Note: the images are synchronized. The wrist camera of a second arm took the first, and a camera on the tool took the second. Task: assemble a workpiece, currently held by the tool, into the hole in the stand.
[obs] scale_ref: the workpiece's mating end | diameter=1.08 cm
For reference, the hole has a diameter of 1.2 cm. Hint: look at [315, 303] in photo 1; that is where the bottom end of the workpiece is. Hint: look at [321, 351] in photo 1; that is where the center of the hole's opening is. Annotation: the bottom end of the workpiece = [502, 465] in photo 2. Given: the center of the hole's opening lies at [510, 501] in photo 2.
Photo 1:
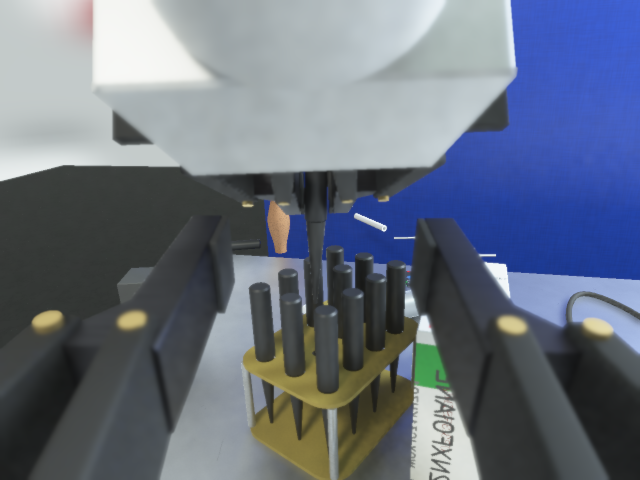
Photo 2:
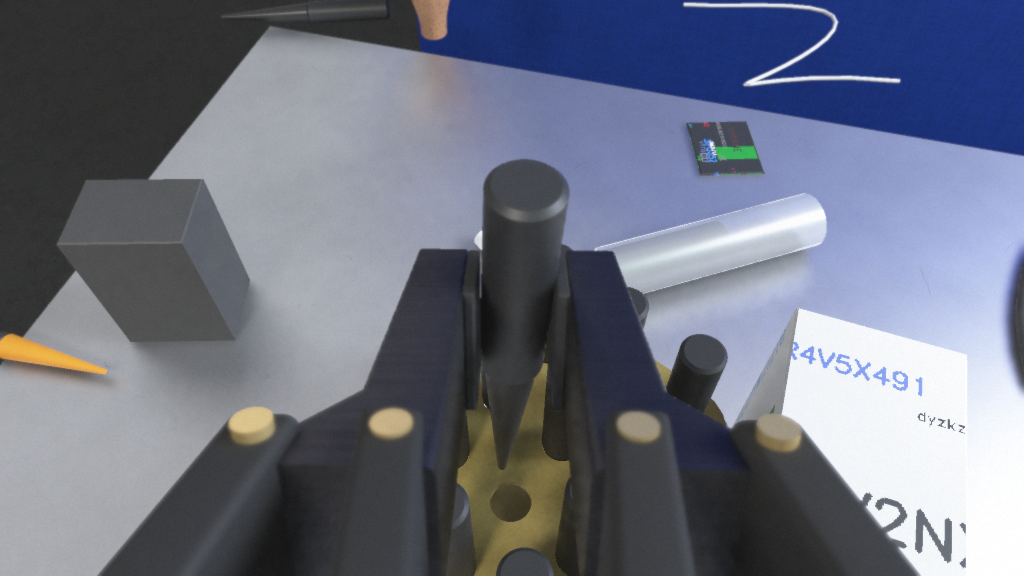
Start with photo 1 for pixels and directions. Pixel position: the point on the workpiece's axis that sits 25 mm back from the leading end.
[315, 263]

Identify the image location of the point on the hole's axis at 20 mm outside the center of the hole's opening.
[319, 322]

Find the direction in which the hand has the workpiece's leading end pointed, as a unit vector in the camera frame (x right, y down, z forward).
[-0.01, 0.94, 0.35]

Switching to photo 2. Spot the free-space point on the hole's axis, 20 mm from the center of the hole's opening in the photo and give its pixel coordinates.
[510, 473]

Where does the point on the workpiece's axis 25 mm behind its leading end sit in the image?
[506, 419]

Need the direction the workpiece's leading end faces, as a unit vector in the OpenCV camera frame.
[-0.05, 0.60, 0.80]

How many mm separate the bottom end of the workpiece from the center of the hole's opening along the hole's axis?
35.9 mm

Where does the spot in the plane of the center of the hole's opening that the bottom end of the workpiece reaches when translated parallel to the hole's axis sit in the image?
[503, 516]

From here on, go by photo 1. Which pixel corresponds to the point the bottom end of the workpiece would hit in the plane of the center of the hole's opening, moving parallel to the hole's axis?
[317, 355]

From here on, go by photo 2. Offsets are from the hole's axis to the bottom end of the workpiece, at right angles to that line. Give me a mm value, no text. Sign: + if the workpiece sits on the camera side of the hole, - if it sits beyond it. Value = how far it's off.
4.4

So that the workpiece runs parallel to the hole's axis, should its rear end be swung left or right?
Left

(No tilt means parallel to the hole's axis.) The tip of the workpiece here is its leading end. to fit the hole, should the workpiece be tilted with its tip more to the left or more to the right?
right

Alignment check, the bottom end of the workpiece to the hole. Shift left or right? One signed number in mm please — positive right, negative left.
+2.2
